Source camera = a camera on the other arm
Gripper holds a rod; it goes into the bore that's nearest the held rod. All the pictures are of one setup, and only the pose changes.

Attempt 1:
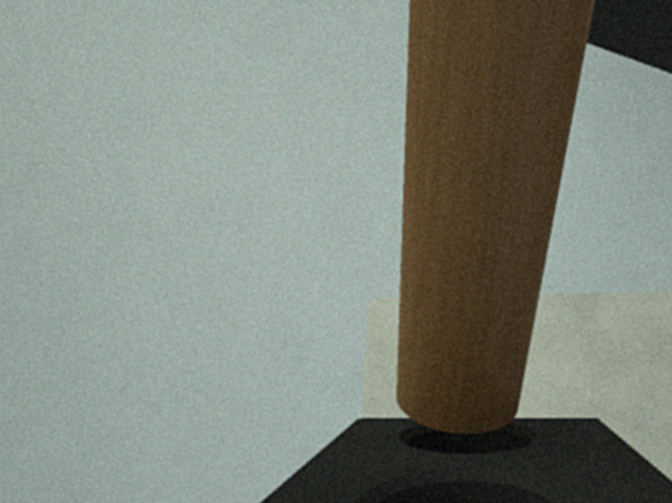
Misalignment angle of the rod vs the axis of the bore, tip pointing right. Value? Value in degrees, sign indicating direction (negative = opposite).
-6
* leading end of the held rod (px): (457,398)

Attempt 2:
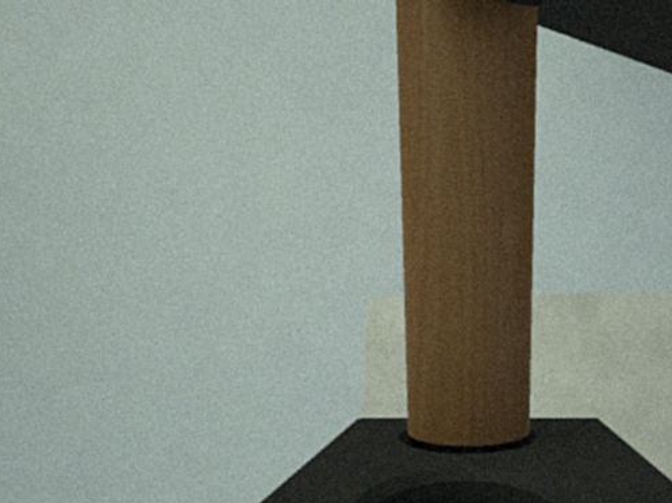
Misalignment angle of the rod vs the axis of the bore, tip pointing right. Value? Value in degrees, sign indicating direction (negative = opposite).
0
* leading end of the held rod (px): (468,429)

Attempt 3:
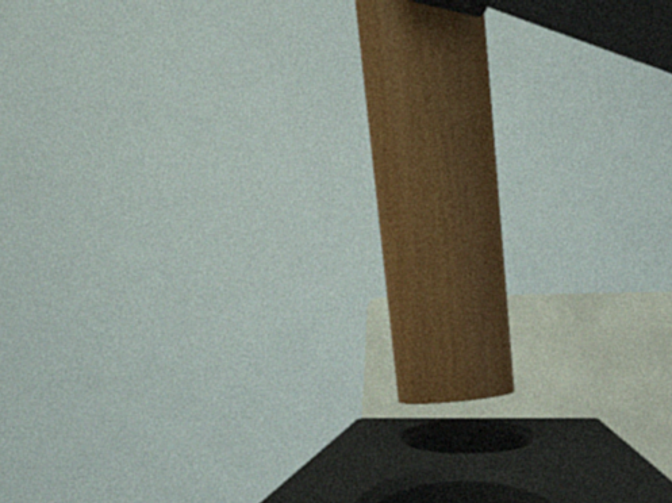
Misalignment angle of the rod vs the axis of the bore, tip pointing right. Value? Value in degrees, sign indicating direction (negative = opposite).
5
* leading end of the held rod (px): (456,395)

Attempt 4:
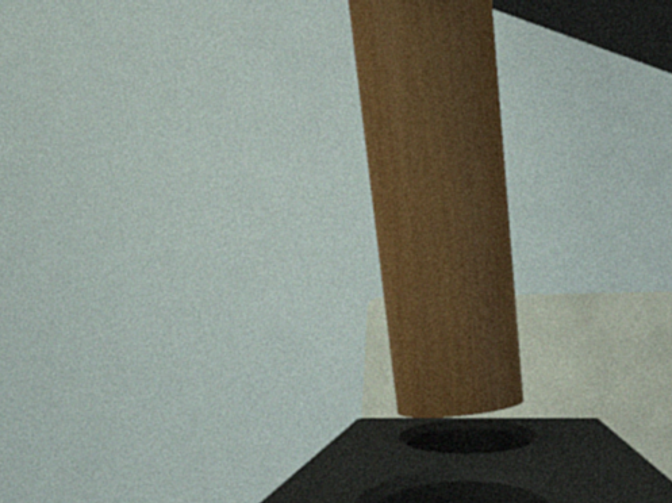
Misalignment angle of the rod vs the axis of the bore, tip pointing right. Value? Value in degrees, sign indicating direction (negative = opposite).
5
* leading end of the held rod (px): (460,405)

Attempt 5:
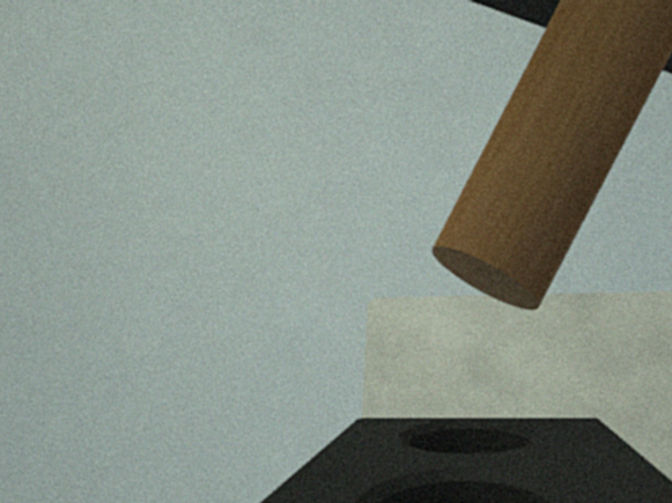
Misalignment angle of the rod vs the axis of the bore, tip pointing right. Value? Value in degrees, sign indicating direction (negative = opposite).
-28
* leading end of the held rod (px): (485,280)

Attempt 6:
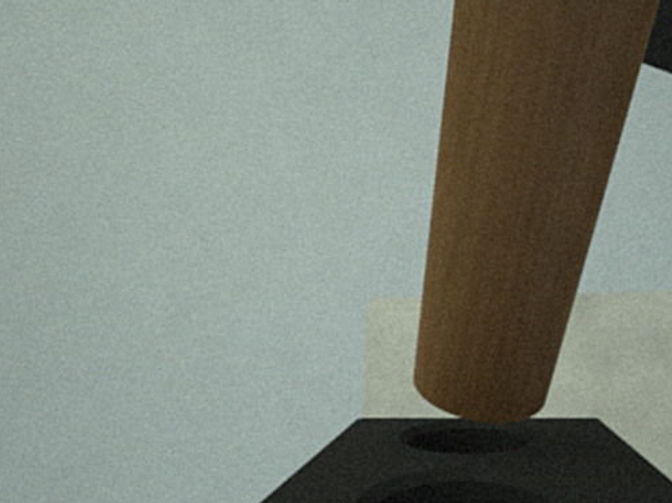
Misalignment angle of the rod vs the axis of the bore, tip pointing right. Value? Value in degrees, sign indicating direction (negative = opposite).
-9
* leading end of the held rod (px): (480,384)

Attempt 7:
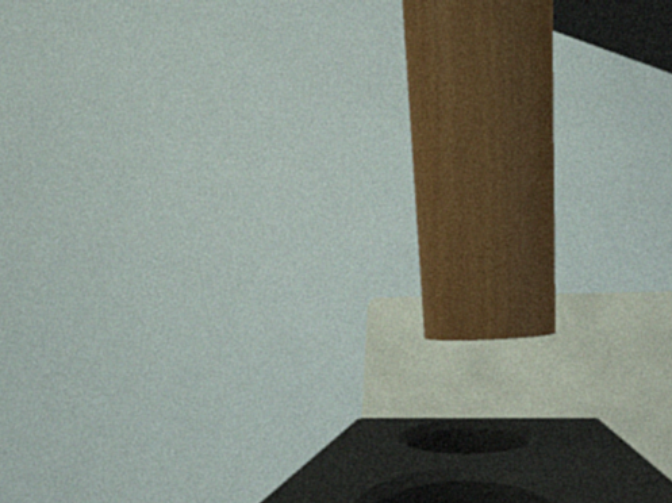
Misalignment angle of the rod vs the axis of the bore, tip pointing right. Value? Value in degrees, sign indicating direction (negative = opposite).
2
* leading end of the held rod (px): (489,335)

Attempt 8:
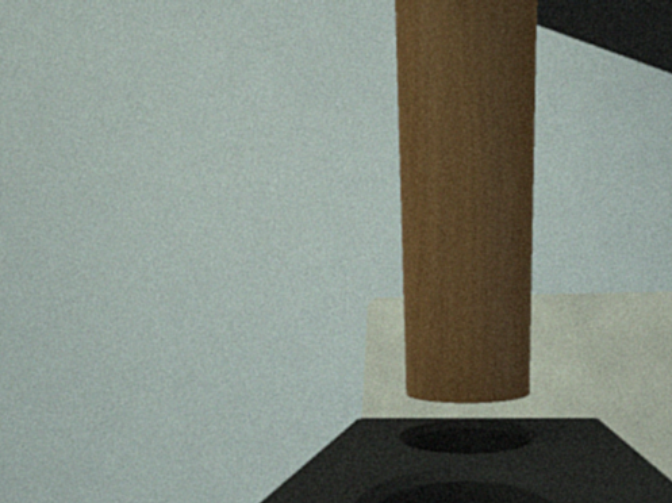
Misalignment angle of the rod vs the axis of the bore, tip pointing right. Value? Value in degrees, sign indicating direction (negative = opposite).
0
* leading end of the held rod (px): (468,392)
